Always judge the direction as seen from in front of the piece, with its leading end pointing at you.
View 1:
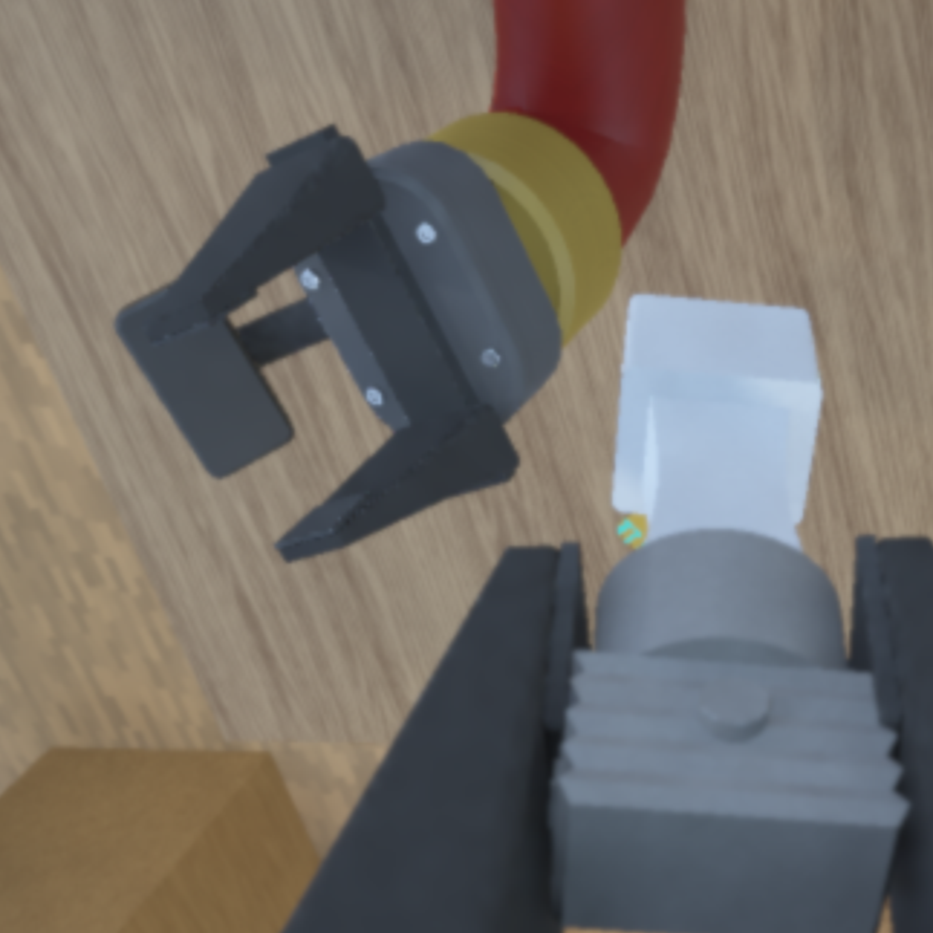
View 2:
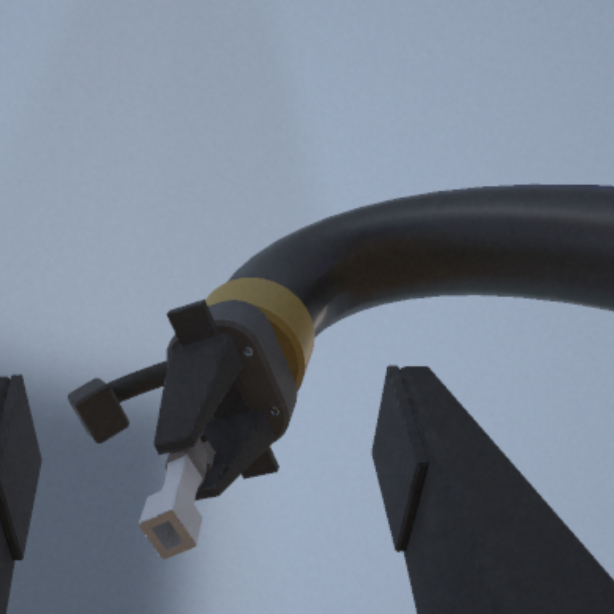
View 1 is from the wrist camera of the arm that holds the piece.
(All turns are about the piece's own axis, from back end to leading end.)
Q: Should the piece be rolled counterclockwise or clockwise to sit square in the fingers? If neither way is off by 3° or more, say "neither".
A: clockwise
